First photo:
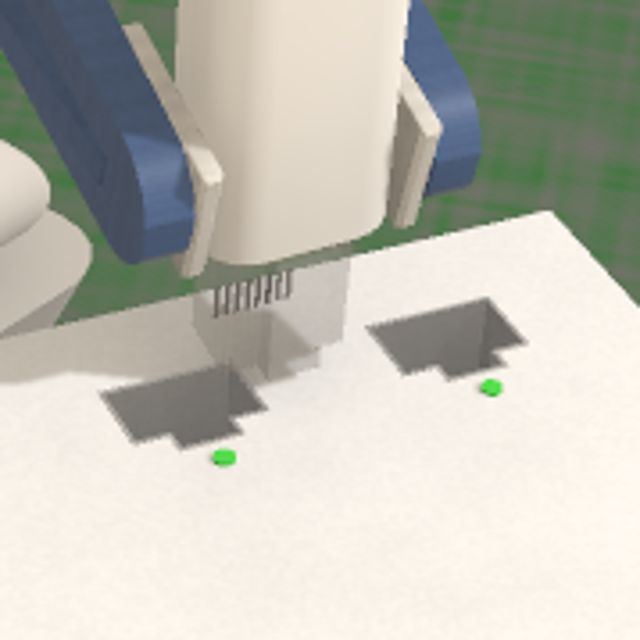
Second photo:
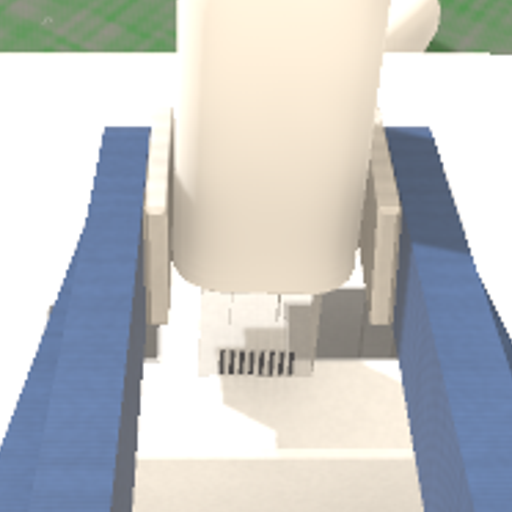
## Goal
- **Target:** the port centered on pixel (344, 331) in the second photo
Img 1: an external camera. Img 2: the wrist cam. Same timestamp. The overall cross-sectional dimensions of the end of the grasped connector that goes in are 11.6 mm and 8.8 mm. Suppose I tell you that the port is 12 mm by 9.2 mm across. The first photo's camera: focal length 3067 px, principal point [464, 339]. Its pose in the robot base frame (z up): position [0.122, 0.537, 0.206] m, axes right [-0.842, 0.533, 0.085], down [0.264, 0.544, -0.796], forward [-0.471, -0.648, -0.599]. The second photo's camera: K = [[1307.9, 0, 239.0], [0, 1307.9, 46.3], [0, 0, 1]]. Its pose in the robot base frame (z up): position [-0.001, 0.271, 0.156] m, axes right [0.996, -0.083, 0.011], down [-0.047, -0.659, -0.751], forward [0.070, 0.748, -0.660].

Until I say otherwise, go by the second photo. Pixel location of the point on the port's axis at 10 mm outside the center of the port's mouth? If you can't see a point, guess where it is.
[351, 271]
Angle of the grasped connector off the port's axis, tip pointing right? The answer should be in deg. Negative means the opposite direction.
-2
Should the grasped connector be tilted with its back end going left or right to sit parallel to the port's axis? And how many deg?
2° left
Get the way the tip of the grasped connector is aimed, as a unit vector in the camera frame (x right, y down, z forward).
[-0.05, 0.82, 0.58]
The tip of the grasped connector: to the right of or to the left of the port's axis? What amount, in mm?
9 mm left
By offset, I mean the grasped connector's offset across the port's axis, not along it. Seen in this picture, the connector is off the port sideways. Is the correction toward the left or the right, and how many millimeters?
Toward the right, 9 mm
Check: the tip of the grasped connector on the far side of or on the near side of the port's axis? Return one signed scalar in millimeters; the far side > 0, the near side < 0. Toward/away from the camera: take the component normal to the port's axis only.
-5
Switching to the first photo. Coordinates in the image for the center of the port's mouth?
[183, 401]
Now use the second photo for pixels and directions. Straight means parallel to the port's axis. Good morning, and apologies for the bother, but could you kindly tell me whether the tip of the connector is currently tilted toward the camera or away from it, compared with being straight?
Toward
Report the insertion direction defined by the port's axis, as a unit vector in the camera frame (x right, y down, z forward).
[-0.01, 0.75, 0.66]
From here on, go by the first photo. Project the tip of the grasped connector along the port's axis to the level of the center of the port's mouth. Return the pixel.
[266, 350]
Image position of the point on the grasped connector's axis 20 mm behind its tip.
[280, 162]
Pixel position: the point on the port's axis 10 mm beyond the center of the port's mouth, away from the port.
[187, 309]
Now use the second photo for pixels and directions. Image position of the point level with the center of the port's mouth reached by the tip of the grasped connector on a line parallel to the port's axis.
[254, 362]
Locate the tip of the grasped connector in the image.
[254, 353]
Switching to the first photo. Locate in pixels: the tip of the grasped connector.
[267, 335]
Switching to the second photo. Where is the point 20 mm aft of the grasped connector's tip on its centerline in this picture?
[265, 209]
